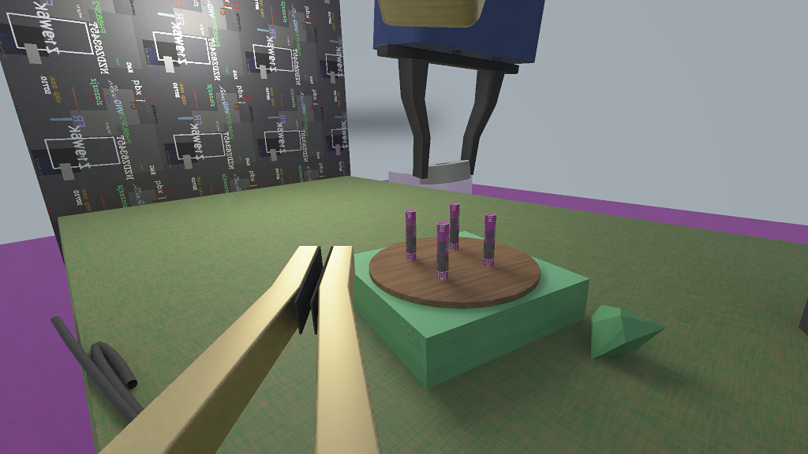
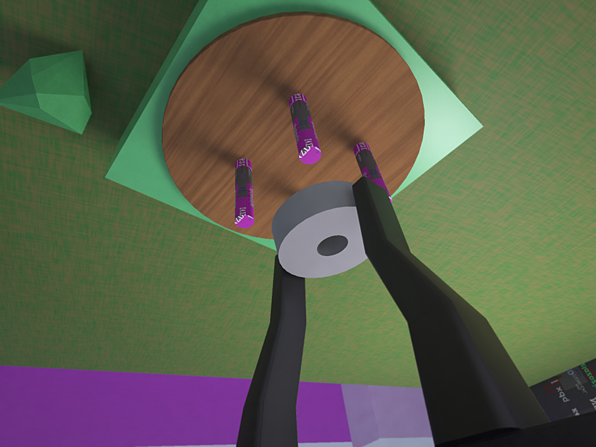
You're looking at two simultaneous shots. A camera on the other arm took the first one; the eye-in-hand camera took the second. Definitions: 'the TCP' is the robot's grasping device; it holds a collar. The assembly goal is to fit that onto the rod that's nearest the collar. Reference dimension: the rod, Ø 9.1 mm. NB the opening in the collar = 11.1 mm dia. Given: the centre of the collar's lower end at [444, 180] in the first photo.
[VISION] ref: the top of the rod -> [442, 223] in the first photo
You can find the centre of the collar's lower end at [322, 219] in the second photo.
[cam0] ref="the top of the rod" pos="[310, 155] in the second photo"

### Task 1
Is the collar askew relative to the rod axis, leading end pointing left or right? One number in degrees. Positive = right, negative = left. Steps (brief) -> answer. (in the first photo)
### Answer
Leading end at [444, 180]
10 mm back along its center line: [443, 166]
If it were straight, that would be at [445, 166]
The difference has a component of 1.6 px left
At about 1.38 px/mm, that's 1.6 / 1.38 = 1.2 mm
Its tail end leans asin(1.2 / 10) = 7° that way, so its leading end points right
Answer: 7
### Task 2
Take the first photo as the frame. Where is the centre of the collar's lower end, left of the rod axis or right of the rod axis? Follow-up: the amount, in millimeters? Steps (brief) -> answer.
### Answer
Leading end at [444, 180], rod at [442, 223]
Gap along the axis ≈ 31.2 mm
Pushed straight on, it lands at [444, 221]
Its miss has a component of 1.5 px right
Scale that way ≈ 1.34 px/mm
Offset = 1.5 / 1.34 = 1.1 mm
Answer: Right, 1.1 mm
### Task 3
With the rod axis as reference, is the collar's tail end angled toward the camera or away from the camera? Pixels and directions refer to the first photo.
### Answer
Away
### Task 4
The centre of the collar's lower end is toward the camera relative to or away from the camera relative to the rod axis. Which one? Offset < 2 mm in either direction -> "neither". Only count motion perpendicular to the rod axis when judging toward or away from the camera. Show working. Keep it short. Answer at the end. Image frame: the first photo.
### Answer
The first photo: leading end at [444, 180], rod at [442, 223]
The second photo: leading end at [322, 219], rod at [310, 155]
Let g be the gap along the axis, d the offset away from the first photo's camera, and s the offset to the right in the first photo
s ≈ 1.1 mm
In the first photo it looks 31.5 mm out along the axis: 0.96 g + 0.27 d = 31.5
In the second photo it looks 23.3 mm out along the axis: 0.61 g + 0.8 d + 0.02 s = 23.3
Solving: g = 31.4 mm, d = 5.2 mm
Answer: Away
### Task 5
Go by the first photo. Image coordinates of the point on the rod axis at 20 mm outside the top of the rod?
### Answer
[443, 196]
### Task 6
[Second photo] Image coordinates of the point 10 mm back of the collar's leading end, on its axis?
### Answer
[330, 240]
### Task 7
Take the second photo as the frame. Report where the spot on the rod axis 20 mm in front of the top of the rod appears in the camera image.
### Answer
[317, 187]
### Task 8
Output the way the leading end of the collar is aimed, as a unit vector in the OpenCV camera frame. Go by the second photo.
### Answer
[-0.24, -0.73, 0.64]
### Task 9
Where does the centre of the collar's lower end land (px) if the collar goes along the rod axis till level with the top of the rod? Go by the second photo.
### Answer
[310, 166]
